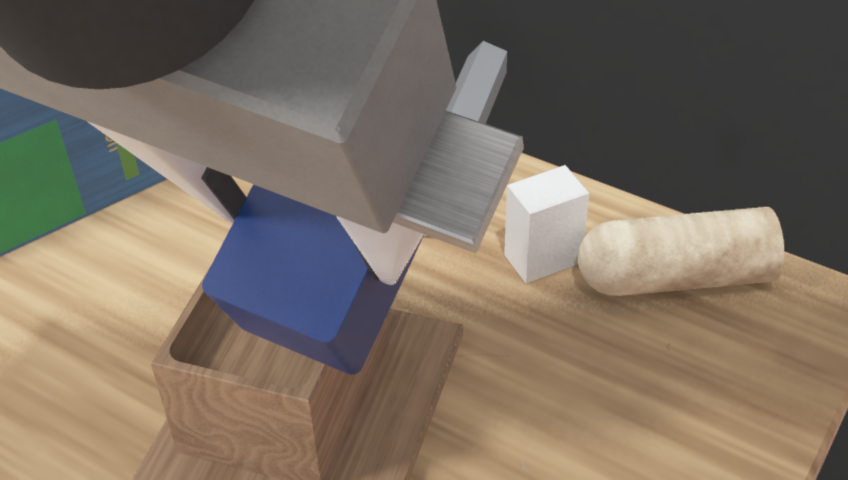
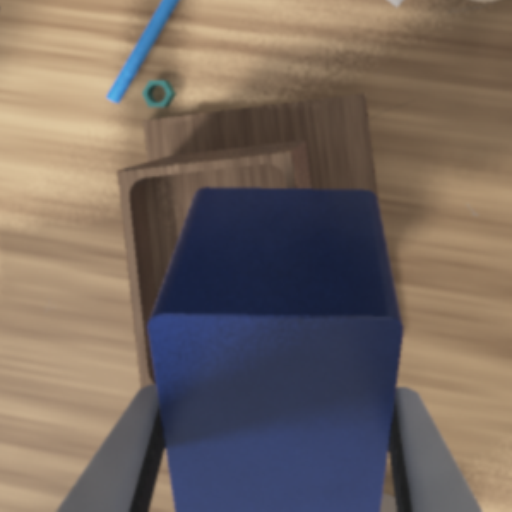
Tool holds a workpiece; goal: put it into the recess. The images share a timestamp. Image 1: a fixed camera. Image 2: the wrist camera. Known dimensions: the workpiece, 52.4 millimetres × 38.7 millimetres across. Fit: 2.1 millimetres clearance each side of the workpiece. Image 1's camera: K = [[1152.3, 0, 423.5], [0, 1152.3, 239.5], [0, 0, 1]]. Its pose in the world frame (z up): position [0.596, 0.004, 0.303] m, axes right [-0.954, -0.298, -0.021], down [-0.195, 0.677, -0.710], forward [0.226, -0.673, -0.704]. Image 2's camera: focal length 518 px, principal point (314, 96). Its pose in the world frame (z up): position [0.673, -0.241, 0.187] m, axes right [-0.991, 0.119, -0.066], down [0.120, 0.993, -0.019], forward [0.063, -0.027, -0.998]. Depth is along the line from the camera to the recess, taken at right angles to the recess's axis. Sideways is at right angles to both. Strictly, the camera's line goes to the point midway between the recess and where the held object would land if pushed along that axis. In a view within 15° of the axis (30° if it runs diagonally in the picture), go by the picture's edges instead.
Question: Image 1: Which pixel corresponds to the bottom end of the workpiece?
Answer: (336, 269)
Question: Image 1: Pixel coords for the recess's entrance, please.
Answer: (271, 302)
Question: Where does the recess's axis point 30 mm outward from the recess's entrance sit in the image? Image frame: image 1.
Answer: (258, 230)
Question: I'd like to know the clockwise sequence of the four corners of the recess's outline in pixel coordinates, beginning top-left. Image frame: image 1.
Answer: (243, 225), (370, 251), (303, 391), (163, 357)
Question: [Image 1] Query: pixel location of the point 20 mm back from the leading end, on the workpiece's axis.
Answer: (320, 244)
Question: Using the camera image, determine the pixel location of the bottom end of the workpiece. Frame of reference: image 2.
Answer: (286, 284)
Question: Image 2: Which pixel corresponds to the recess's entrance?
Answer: (216, 276)
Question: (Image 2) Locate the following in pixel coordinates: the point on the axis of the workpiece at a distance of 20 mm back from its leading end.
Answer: (281, 360)
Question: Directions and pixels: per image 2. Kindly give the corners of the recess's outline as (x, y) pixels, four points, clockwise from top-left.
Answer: (127, 179), (283, 161), (308, 376), (150, 390)
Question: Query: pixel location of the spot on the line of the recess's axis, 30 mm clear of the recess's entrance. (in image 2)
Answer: (180, 323)
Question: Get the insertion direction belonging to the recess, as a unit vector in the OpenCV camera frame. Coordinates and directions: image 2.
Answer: [0.07, 0.02, 1.00]
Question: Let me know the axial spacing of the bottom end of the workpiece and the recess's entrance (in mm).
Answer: 18.4
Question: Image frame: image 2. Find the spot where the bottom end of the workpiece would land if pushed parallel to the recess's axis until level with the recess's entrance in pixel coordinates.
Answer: (294, 260)
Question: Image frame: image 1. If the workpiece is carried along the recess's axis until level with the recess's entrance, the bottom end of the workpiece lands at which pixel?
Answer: (340, 312)
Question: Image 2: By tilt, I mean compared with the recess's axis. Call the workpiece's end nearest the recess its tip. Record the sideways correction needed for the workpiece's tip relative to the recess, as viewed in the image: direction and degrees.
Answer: Right, 15°
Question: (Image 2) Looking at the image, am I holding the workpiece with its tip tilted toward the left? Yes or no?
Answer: Yes
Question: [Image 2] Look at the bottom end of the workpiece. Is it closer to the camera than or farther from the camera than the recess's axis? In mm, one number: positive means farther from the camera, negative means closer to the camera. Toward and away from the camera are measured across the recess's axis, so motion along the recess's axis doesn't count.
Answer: -14.4
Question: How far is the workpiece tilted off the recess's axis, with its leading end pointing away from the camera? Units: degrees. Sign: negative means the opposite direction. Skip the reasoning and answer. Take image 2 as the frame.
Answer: -20
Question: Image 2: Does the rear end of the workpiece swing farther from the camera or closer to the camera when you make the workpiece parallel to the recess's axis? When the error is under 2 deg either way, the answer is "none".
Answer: closer
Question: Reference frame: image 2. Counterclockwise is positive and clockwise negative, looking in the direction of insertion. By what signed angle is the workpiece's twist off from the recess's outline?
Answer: -9°
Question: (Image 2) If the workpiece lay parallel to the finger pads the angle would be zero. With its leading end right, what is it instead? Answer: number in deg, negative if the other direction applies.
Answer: 0
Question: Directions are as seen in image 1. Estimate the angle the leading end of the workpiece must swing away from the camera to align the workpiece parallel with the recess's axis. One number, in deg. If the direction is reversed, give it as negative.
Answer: -23
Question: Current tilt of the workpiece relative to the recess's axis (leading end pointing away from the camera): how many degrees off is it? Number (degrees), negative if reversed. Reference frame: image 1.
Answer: 23
